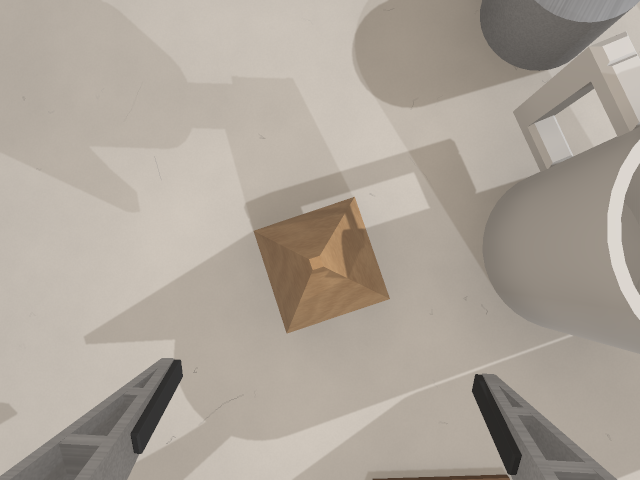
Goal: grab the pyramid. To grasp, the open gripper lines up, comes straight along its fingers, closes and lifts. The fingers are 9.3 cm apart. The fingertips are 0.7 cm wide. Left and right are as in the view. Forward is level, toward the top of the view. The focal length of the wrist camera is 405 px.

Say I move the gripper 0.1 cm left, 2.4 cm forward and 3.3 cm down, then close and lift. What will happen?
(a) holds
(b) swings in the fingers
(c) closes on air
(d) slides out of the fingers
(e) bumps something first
d

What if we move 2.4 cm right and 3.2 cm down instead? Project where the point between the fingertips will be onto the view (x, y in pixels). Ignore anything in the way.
(386, 354)

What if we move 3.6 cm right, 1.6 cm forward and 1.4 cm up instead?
(450, 331)

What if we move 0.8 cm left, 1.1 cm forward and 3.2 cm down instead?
(306, 324)

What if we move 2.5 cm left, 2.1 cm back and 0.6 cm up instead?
(243, 449)

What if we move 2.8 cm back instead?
(326, 464)

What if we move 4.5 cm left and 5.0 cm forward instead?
(189, 219)

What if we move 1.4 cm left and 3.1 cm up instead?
(266, 408)

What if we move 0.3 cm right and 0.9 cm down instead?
(334, 367)
